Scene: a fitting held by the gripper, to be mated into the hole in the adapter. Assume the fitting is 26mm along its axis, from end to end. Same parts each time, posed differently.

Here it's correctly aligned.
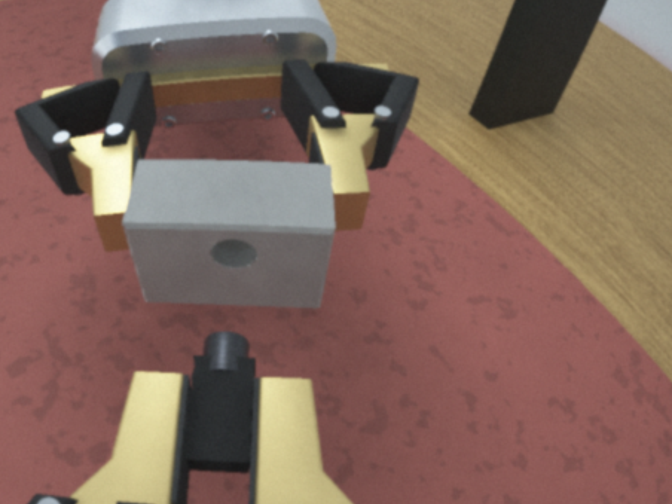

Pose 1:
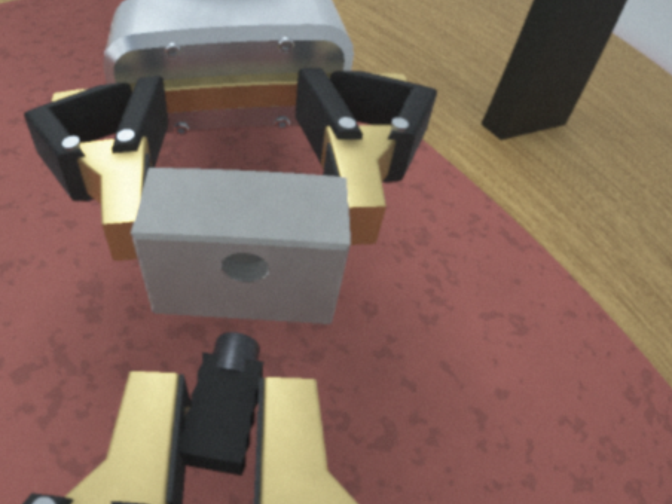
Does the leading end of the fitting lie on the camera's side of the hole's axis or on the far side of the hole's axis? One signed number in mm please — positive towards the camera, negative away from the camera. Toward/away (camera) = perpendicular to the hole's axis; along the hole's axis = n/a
-1.6
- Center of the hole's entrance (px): (245, 268)
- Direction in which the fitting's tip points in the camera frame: [0.17, -0.83, 0.53]

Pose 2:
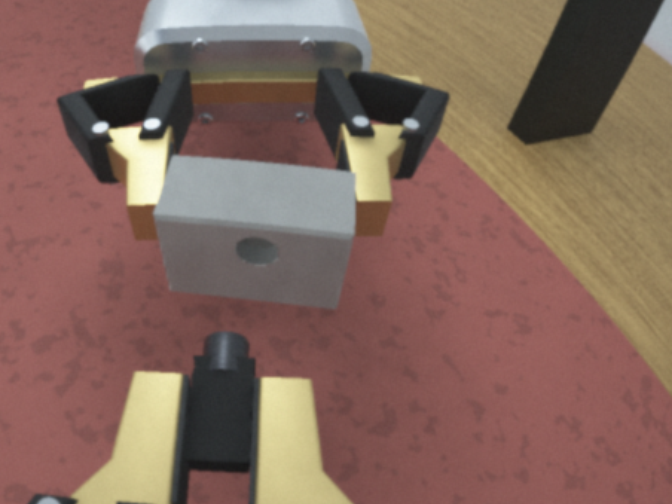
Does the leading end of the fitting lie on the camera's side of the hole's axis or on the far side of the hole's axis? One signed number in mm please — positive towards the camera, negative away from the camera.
4.4
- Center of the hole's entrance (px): (256, 251)
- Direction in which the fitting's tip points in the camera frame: [0.04, -0.87, 0.49]

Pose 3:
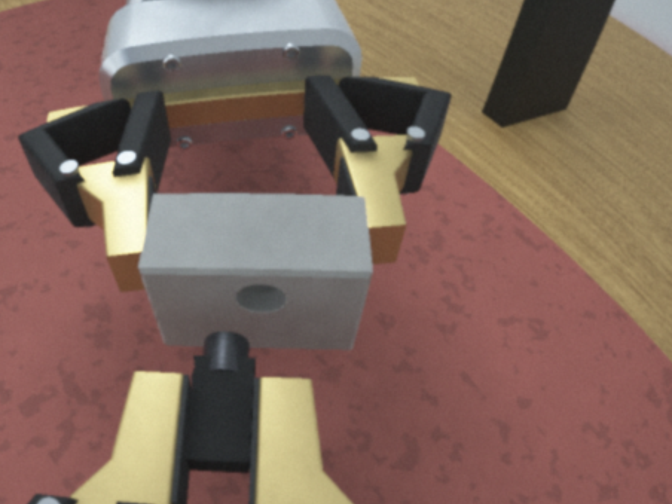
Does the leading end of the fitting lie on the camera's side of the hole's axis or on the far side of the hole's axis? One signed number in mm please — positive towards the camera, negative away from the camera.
-3.4
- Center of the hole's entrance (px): (261, 299)
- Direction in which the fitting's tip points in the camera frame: [0.04, -0.87, 0.49]

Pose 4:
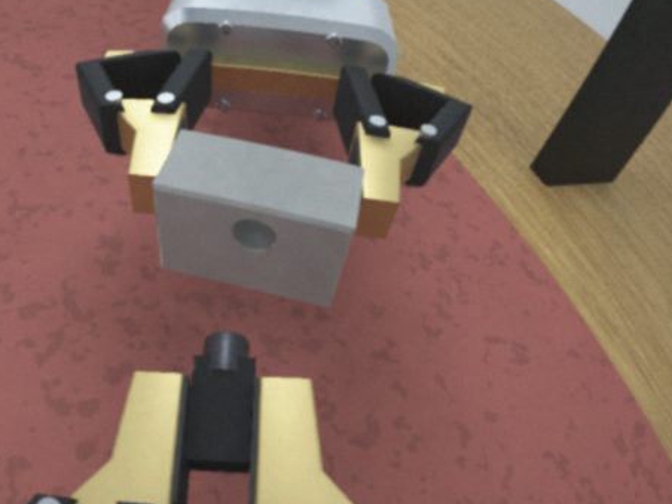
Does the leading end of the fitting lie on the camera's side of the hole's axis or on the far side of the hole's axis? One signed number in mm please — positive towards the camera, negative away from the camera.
-1.3
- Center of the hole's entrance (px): (253, 235)
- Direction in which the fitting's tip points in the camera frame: [0.04, -0.87, 0.49]

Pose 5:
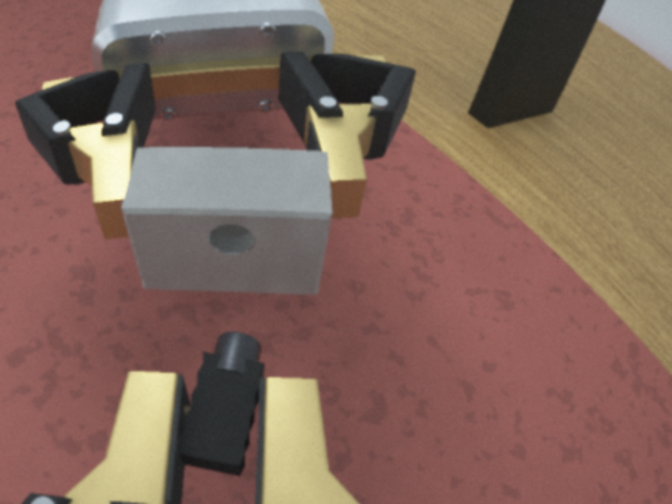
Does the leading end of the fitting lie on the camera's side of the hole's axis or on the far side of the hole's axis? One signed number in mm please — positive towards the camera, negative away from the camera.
-0.7
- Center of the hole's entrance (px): (231, 239)
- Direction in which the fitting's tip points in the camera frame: [0.20, -0.85, 0.48]

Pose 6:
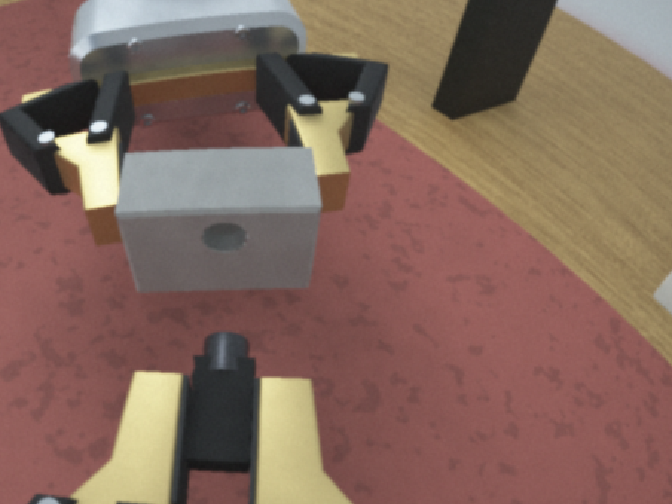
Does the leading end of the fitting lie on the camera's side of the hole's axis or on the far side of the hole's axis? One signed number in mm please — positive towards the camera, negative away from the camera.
0.4
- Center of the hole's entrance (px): (224, 238)
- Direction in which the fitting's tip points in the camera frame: [0.04, -0.87, 0.49]

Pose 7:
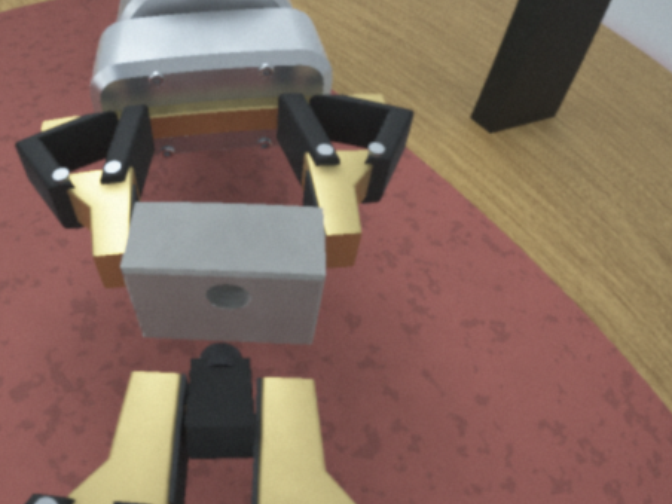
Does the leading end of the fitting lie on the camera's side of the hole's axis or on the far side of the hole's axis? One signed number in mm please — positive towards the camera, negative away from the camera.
3.6
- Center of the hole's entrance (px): (228, 297)
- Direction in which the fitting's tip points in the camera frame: [-0.05, -0.51, 0.86]
